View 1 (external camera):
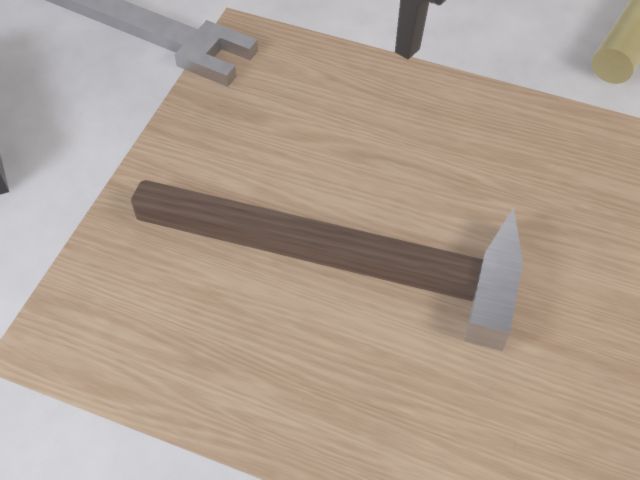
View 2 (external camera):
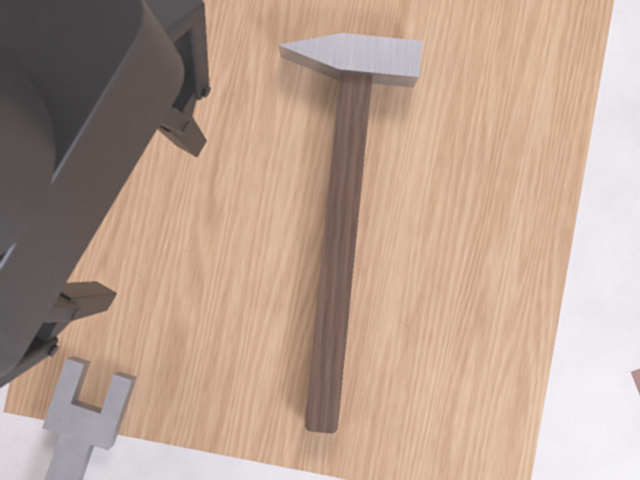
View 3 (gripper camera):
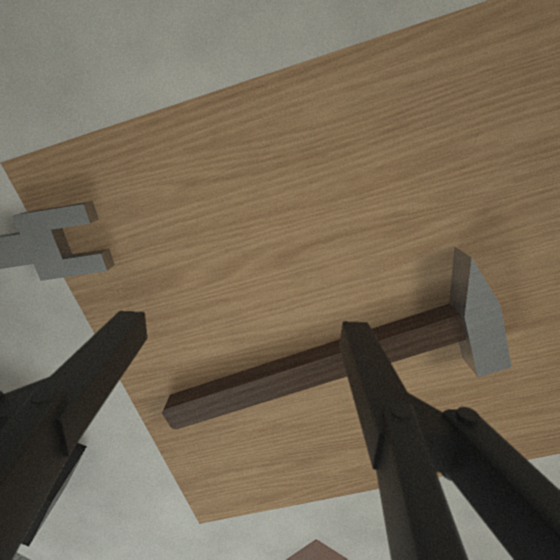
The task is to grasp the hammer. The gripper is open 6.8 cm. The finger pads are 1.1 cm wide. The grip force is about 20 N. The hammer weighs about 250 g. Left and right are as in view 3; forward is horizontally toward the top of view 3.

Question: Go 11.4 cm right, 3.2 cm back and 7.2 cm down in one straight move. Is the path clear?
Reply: Yes
